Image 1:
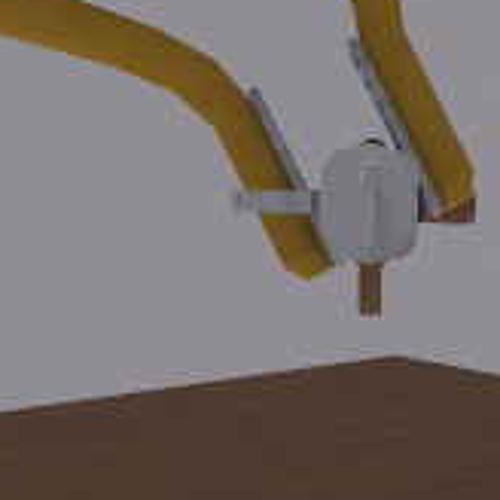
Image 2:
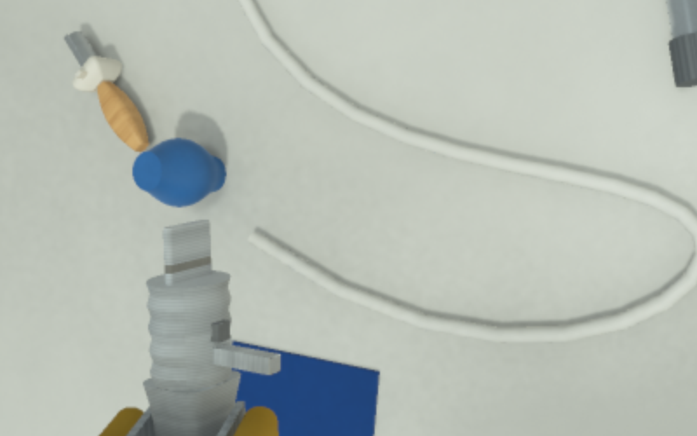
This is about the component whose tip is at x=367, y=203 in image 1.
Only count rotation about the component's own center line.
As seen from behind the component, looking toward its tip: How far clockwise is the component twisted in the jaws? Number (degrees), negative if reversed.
-28.3
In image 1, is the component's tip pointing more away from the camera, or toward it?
toward
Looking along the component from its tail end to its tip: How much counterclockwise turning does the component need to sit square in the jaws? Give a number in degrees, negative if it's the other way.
-28.3
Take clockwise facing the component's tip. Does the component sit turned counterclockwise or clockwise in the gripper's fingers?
clockwise
